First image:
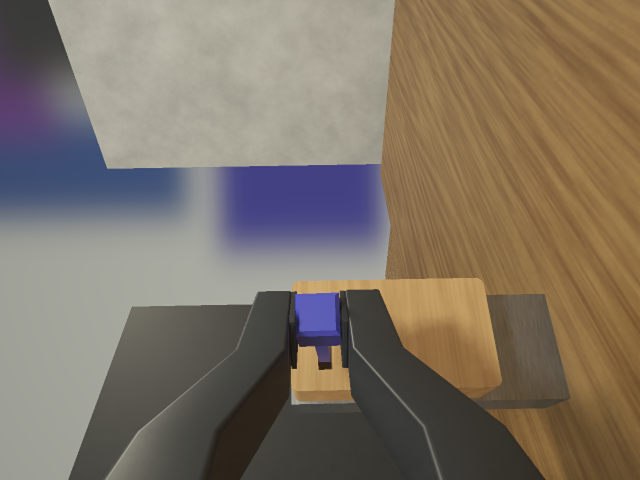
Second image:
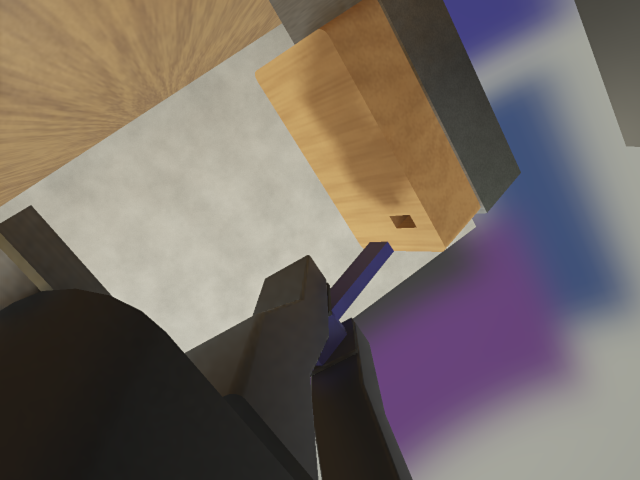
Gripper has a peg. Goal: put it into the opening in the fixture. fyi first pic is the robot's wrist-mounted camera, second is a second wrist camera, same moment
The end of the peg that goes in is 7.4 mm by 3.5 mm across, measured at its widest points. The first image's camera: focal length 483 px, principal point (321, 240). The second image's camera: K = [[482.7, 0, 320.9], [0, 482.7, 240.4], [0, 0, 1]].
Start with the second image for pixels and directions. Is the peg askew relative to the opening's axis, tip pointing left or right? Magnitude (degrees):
left, 4°

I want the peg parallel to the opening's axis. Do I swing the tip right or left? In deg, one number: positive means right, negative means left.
4

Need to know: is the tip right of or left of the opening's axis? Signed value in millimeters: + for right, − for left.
0.5

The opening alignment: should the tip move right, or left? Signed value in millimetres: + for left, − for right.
0.5

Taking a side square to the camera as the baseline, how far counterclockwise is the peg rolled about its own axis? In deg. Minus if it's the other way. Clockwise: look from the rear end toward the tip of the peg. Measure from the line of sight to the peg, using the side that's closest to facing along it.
-31

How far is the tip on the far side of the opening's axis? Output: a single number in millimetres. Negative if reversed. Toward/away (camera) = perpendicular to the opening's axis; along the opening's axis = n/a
-0.5
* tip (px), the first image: (324, 349)
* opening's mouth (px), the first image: (325, 356)
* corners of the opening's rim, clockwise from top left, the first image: (317, 343), (331, 343), (332, 369), (318, 369)
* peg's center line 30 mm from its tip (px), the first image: (319, 322)
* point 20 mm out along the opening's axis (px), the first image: (325, 338)
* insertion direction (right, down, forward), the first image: [0.00, 0.46, 0.89]
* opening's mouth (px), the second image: (402, 221)
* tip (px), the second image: (381, 246)
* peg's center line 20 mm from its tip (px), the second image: (339, 298)
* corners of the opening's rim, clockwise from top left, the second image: (389, 216), (409, 214), (417, 227), (396, 228)
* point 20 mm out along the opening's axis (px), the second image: (359, 266)
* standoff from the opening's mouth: 11.1 mm
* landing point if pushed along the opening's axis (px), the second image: (404, 222)
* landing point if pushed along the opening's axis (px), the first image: (324, 358)
